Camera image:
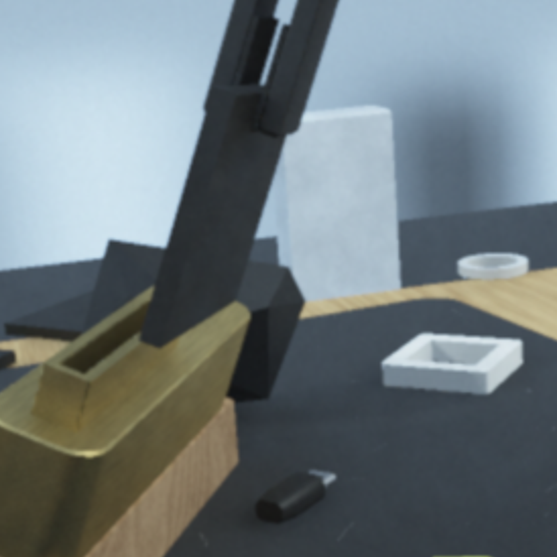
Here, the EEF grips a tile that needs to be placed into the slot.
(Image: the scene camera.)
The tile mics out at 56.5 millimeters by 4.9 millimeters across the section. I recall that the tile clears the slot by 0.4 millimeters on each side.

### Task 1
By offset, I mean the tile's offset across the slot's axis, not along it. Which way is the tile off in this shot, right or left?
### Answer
It's off to the right.
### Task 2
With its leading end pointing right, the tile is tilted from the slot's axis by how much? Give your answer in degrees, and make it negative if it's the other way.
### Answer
0
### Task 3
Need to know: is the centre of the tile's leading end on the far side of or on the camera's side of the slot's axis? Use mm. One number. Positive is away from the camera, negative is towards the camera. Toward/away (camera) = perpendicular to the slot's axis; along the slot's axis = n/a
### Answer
-3.8
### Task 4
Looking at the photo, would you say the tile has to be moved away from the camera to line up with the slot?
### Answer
Yes
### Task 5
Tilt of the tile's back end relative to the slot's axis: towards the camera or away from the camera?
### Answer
Away
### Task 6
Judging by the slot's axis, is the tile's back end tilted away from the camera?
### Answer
Yes
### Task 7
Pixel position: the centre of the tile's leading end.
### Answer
(191, 319)
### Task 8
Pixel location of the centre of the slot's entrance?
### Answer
(123, 330)
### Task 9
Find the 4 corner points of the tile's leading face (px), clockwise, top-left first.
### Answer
(138, 341), (216, 295), (235, 302), (160, 349)
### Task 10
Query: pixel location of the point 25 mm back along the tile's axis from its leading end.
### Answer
(223, 211)
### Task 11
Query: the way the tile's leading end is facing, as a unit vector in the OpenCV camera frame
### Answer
[-0.28, 0.92, 0.26]
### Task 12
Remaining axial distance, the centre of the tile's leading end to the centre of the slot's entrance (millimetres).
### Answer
8.3 mm
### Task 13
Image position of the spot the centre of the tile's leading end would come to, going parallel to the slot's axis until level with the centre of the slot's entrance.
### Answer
(181, 353)
